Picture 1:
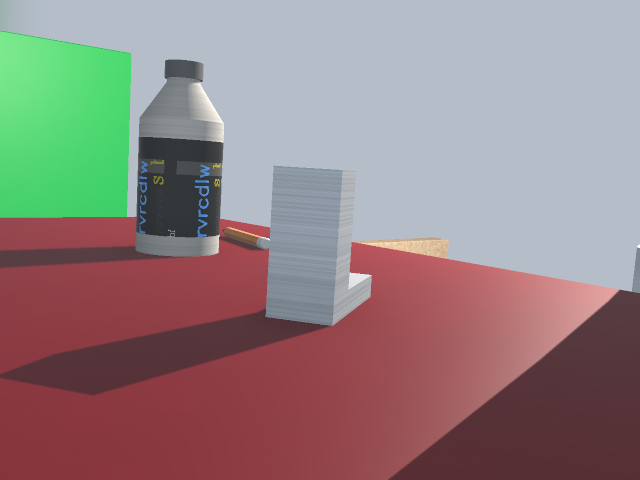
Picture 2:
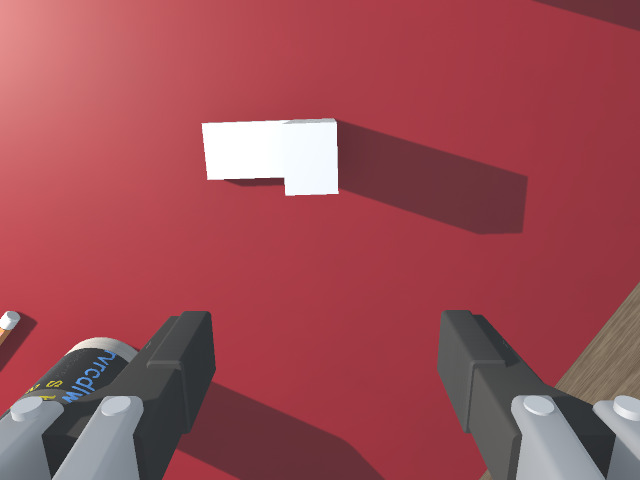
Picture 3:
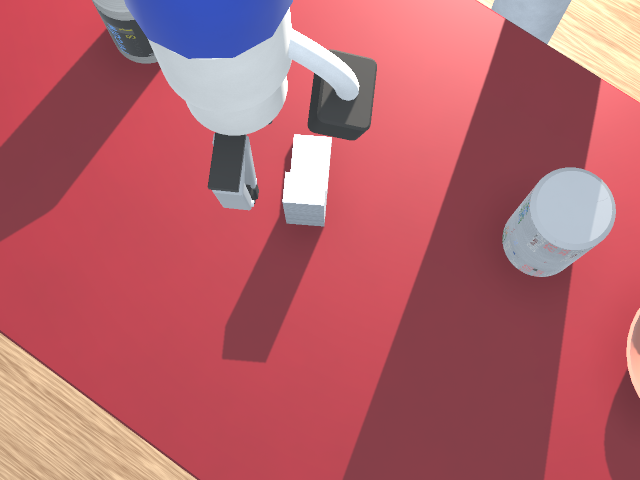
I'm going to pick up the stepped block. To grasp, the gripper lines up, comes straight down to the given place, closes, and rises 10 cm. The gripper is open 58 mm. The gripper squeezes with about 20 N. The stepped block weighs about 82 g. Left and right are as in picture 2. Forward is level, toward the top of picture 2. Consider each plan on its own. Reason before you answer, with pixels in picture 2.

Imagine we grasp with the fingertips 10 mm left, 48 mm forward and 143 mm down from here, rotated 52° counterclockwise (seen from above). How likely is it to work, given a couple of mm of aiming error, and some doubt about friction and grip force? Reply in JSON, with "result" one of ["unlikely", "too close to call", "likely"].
Open fingertips: (274, 168) and (339, 81)
Their height above the table: 45 mm
Way in: clear.
The fingers overlap it by 29 mm from their tips.
They meet a corner or a slope.
That's too steep for friction to hold.
Answer: {"result": "unlikely"}

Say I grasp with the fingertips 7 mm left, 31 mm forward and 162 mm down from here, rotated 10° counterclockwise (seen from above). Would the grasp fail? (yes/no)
Open fingertips: (265, 164) and (362, 146)
Their height above the table: 27 mm
Way in: clear.
The fingers overlap it by 47 mm from their tips.
Width at the pads: 28 mm
Once gripped, the pads press on it head-on.
Weight: about 82 g
Center of mass: (294, 151), 12 mm horizontally from the middle of where it's gripped
The pads can hold that.
Answer: no

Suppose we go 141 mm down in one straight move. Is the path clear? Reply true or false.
Path of the gripper's tip: (325, 341) to (325, 214)
Height above the table: 189 mm to 48 mm
Nothing is in the way.
Answer: true
